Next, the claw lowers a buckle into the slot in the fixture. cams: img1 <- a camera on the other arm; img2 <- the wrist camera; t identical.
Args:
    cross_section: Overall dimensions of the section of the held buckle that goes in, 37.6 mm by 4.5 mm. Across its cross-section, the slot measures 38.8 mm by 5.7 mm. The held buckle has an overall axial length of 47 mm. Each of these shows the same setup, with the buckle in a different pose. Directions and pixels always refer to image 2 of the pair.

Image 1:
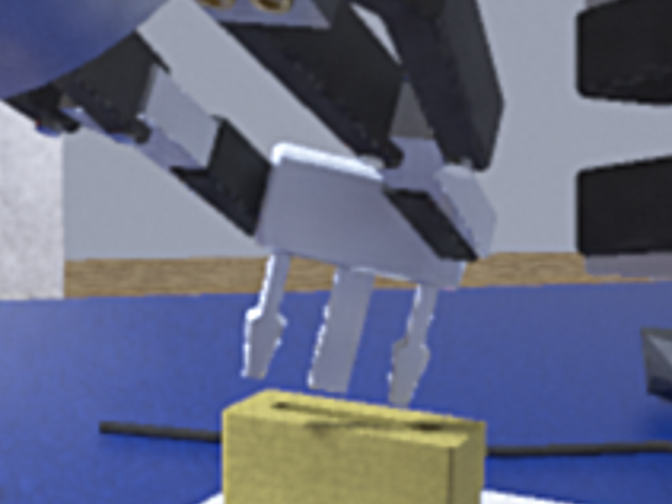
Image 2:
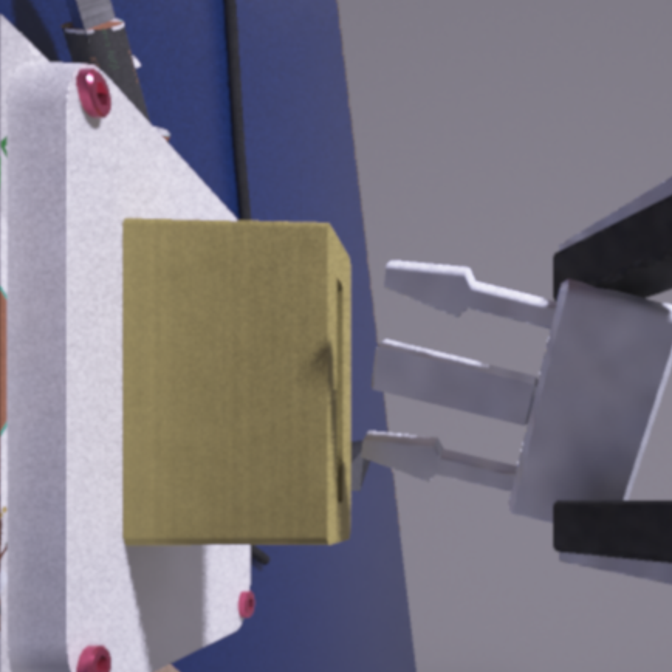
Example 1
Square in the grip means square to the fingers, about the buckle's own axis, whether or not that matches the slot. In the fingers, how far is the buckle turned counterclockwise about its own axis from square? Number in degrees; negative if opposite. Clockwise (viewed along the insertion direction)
28
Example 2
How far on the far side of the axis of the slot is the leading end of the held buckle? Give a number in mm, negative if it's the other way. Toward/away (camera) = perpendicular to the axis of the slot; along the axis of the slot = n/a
-5.4

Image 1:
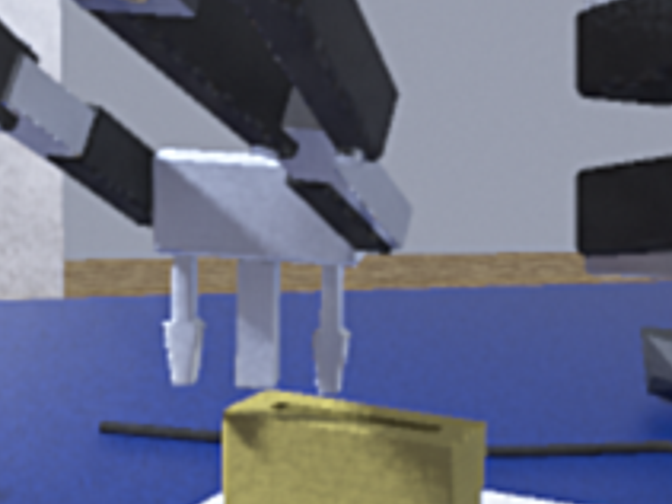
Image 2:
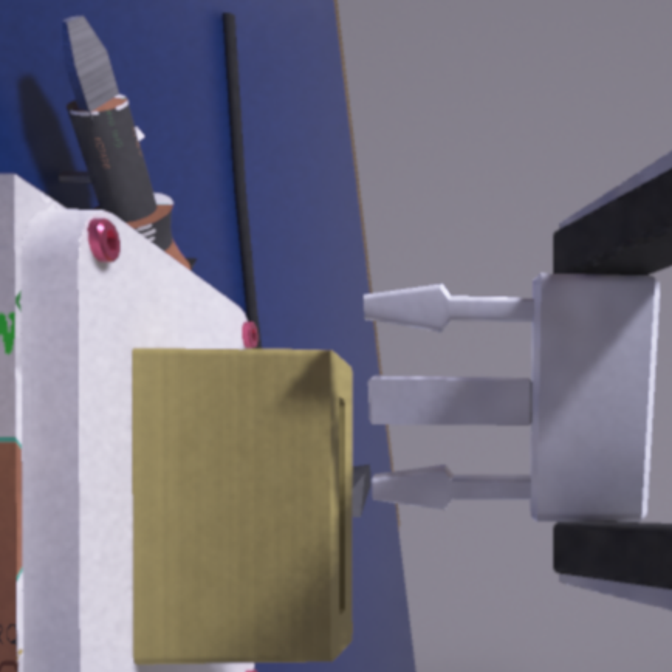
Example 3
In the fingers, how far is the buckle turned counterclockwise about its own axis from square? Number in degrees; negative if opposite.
16
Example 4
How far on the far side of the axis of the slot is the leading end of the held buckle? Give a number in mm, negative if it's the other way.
-9.1

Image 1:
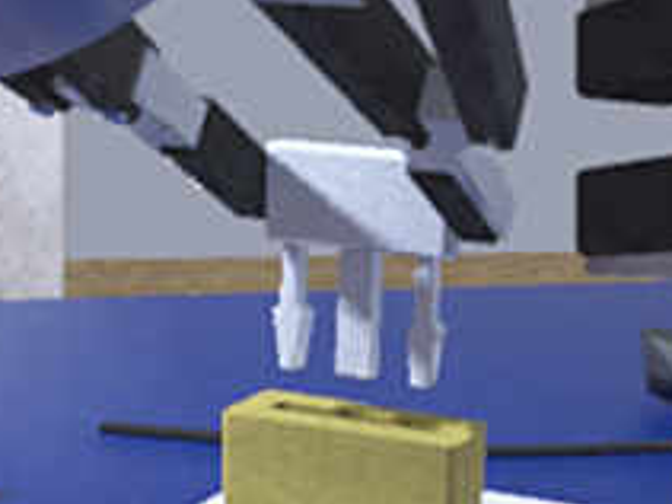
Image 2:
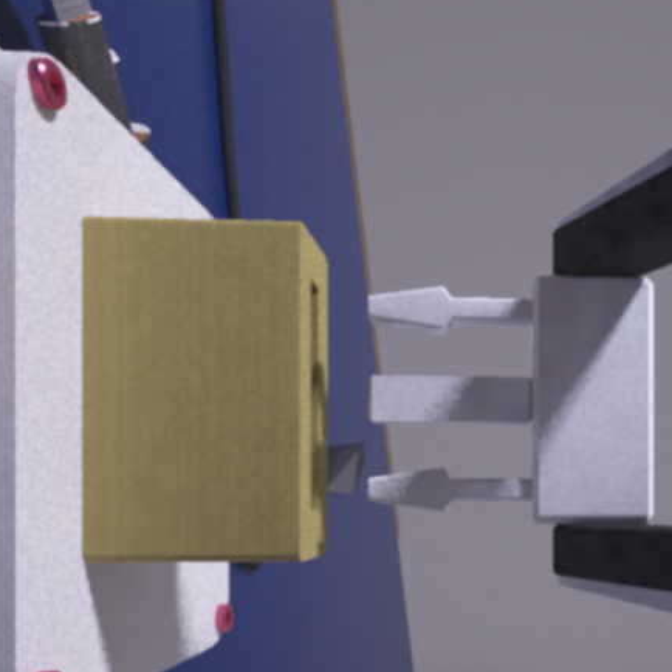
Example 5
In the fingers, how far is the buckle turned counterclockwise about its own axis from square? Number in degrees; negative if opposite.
0
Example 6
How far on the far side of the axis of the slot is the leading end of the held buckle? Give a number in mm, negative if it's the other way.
0.0

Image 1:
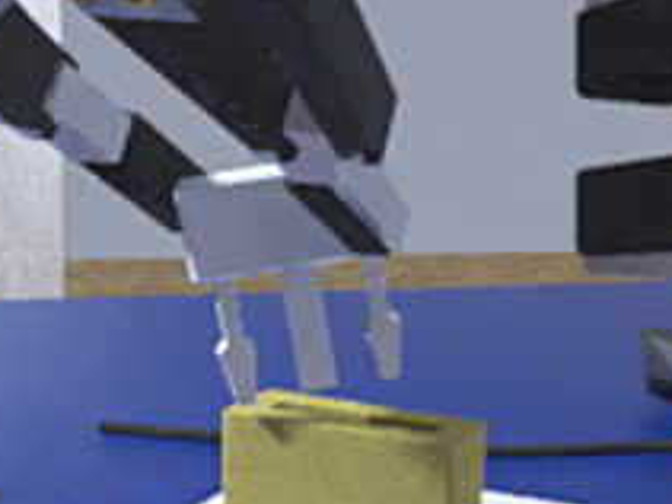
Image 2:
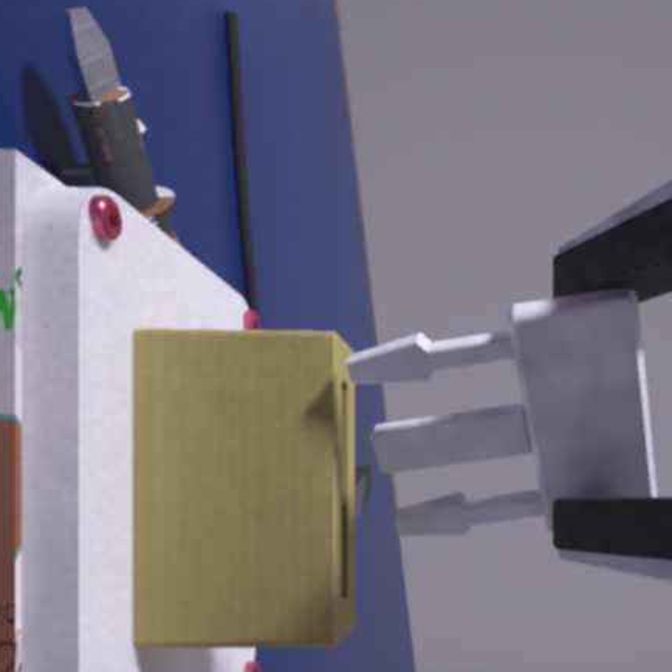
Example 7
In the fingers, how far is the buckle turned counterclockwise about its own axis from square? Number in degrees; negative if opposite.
31
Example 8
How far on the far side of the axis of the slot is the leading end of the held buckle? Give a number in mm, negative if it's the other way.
-3.1

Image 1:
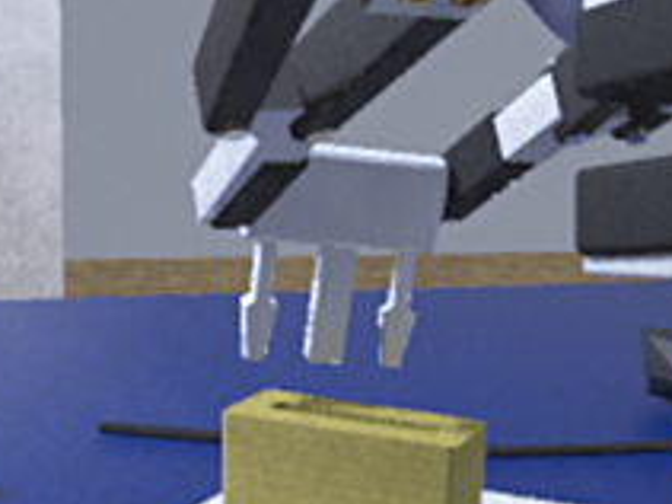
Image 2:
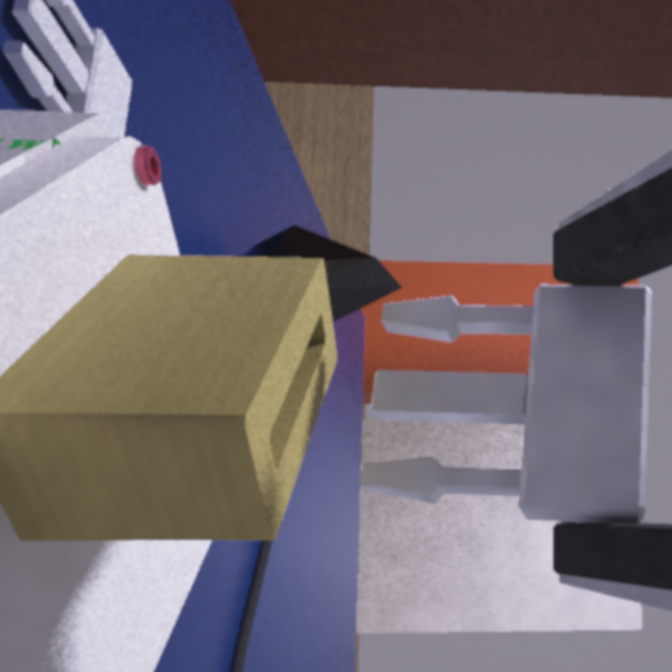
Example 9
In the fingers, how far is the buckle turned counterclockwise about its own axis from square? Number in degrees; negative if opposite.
-15
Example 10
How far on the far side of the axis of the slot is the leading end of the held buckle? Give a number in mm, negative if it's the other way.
16.1
